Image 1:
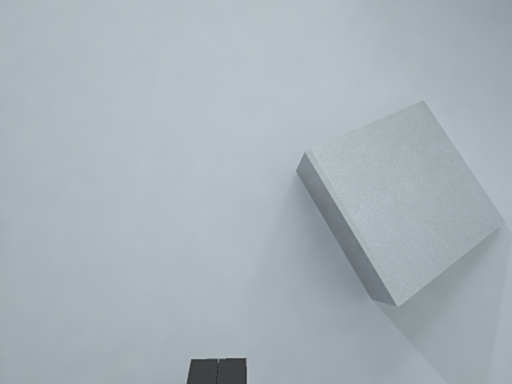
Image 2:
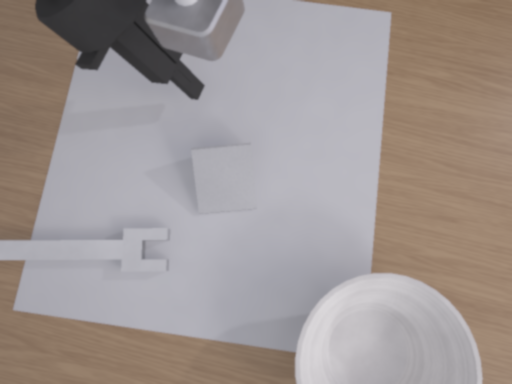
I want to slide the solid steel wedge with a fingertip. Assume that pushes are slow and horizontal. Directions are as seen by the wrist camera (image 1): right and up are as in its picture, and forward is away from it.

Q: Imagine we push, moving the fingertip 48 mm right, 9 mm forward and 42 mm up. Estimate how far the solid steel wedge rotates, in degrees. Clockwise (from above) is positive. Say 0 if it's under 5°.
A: 0
